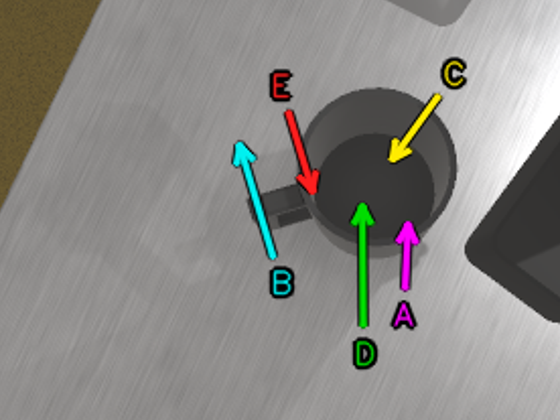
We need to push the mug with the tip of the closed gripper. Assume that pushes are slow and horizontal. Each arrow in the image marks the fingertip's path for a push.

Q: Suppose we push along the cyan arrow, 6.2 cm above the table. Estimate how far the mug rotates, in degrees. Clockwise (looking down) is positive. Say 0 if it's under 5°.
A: 38

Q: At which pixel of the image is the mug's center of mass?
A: (364, 186)

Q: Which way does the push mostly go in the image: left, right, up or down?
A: up

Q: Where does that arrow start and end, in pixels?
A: From (272, 256) to (239, 145)
